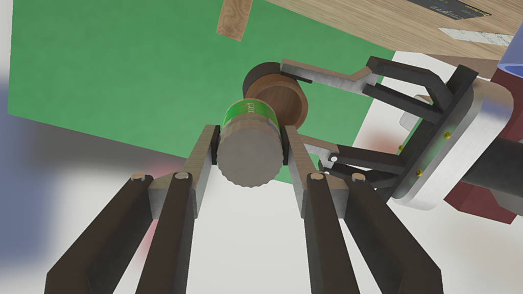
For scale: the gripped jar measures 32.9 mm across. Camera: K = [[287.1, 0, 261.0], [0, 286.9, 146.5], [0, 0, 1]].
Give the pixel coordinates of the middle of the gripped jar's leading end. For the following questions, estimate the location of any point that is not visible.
(250, 122)
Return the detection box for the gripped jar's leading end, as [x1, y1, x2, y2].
[227, 100, 273, 143]
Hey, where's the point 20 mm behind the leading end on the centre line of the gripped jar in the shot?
(250, 135)
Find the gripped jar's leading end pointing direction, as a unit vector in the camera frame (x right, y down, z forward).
[-0.03, -0.42, 0.91]
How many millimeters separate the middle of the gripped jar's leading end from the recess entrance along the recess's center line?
14.5 mm
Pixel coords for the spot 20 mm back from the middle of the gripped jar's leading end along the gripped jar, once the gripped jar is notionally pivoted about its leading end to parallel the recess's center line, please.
(253, 140)
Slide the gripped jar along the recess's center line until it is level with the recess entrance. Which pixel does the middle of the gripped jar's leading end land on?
(248, 112)
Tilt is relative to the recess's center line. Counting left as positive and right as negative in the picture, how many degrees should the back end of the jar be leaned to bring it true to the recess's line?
-2.1°
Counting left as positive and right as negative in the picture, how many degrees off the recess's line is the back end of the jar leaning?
2.1°
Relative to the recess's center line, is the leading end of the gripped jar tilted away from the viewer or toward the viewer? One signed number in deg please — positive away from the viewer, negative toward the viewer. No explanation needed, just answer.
+10.1
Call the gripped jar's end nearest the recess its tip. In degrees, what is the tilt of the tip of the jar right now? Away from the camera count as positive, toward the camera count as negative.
+10.1°
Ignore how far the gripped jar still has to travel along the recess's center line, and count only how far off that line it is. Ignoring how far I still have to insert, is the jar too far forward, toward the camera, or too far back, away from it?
It's too far forward.
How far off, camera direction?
4.5 mm too close to the camera.
